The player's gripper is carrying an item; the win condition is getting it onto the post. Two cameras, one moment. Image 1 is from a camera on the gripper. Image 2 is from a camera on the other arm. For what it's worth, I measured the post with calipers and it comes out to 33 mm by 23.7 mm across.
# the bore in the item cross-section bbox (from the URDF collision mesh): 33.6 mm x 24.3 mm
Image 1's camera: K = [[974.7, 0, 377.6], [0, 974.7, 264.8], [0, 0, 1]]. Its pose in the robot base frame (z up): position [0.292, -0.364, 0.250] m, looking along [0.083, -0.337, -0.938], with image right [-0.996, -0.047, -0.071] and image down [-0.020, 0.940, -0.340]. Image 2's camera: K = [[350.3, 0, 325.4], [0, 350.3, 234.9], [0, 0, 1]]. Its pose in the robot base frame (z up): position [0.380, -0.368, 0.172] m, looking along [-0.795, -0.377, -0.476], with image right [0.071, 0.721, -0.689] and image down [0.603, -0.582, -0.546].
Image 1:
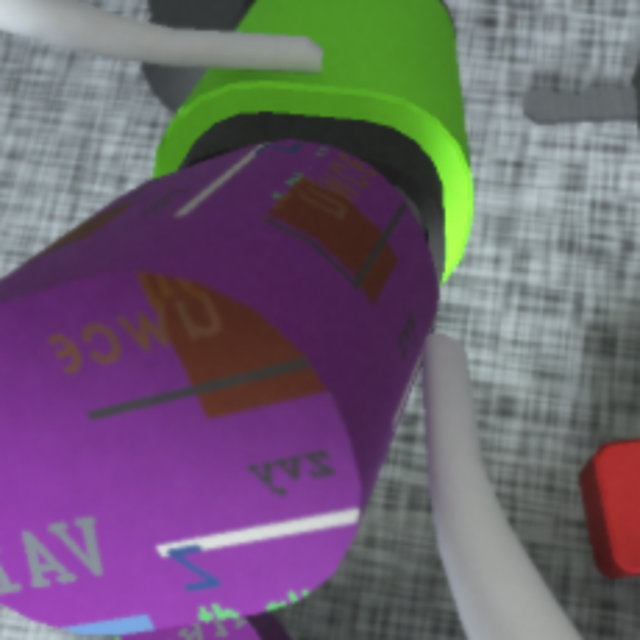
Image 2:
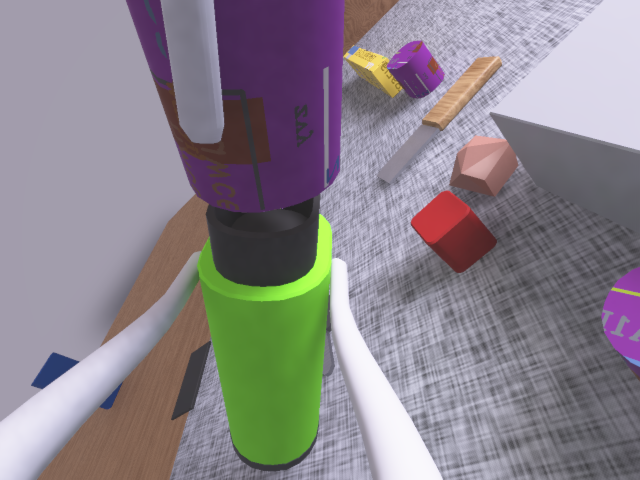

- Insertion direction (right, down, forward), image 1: [0.04, -0.46, 0.89]
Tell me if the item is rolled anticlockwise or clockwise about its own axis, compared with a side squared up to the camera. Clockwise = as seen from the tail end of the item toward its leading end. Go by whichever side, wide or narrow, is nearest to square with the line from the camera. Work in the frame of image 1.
Clockwise
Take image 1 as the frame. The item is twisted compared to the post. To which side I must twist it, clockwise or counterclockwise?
Clockwise
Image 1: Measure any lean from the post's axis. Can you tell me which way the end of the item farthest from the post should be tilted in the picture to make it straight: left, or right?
Right
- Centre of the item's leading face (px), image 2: (257, 151)
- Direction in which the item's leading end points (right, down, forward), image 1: [0.22, -0.38, 0.90]
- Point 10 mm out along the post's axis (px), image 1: (289, 293)
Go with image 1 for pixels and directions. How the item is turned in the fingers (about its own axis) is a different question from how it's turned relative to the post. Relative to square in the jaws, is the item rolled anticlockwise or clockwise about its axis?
Anticlockwise
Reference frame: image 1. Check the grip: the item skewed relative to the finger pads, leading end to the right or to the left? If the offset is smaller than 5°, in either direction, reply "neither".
Right
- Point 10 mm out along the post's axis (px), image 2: (265, 154)
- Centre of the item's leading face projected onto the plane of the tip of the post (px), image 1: (272, 240)
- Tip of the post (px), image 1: (300, 251)
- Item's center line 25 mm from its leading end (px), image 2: (233, 6)
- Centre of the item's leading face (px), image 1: (257, 290)
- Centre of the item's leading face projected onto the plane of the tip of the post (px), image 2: (260, 203)
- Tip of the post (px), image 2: (267, 196)
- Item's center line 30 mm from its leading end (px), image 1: (121, 455)
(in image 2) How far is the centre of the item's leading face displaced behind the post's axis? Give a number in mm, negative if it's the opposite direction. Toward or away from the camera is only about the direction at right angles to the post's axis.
-3
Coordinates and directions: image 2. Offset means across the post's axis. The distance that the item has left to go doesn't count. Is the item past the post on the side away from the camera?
No
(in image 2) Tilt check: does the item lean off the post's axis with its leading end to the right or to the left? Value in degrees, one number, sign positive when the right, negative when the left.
5
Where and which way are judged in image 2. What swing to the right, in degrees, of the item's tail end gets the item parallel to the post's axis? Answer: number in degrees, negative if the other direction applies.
5
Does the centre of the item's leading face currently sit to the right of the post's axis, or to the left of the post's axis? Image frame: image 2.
Left
